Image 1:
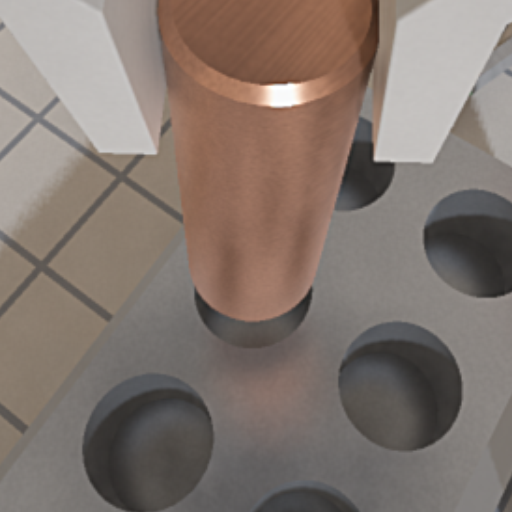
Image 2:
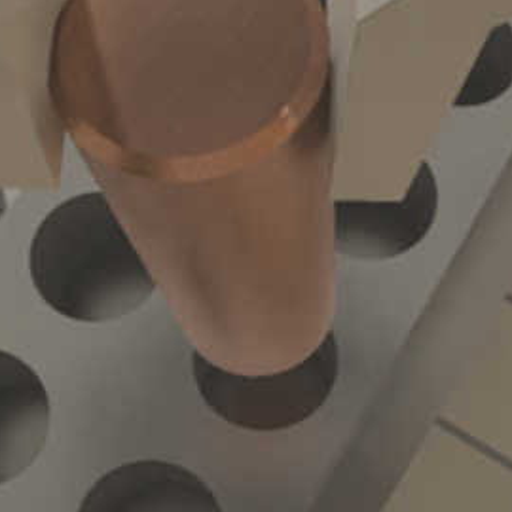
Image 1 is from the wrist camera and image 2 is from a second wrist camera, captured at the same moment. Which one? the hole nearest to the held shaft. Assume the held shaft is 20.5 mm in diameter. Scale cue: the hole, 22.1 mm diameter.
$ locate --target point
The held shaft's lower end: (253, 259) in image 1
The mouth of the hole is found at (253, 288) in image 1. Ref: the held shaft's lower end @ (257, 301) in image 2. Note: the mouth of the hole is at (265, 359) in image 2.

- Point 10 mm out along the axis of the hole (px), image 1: (252, 271)
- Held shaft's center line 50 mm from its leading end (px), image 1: (264, 102)
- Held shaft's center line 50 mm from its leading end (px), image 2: (212, 144)
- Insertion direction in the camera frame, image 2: [0.05, 0.46, 0.89]
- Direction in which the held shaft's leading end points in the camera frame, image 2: [0.09, 0.44, 0.89]
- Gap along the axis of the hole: 23.2 mm
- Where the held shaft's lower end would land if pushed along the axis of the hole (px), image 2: (262, 345)
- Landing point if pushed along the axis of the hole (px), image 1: (255, 299)

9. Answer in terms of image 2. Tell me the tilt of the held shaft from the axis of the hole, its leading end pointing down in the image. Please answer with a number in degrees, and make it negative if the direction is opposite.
-1

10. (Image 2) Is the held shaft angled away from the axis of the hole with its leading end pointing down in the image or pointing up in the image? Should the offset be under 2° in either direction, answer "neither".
neither

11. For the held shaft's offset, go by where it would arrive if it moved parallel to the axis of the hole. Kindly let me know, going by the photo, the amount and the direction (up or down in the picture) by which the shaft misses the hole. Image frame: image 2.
Up, 2.2 mm

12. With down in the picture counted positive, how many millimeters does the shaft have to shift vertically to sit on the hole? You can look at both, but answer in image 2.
2.2 mm

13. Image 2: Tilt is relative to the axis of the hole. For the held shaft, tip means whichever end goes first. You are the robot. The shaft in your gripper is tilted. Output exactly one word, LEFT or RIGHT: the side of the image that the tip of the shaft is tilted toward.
RIGHT

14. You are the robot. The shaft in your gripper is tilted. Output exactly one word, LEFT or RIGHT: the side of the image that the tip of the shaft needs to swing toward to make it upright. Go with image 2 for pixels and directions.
LEFT
